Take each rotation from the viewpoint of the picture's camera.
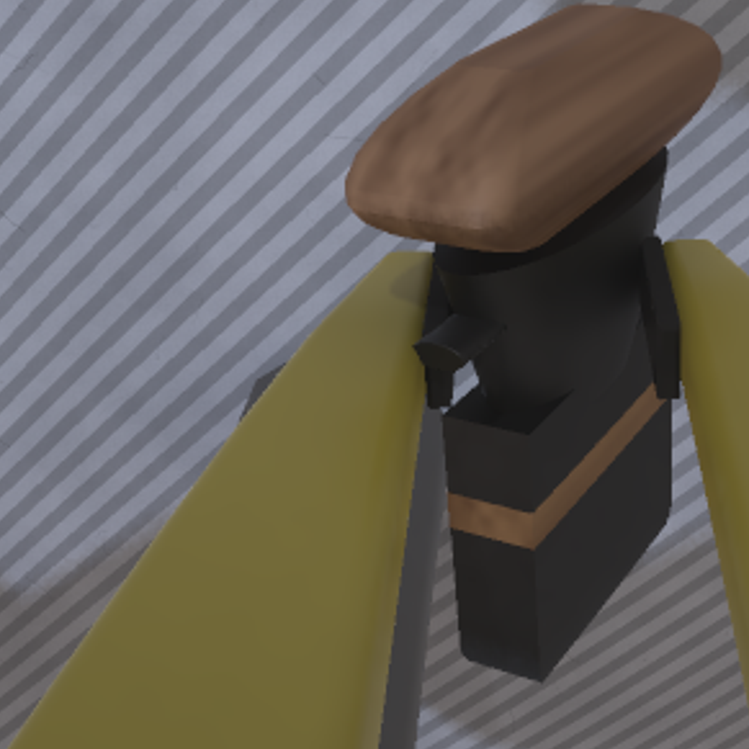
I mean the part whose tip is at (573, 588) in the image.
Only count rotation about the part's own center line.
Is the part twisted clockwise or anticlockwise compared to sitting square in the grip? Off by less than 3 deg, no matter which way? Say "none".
Clockwise
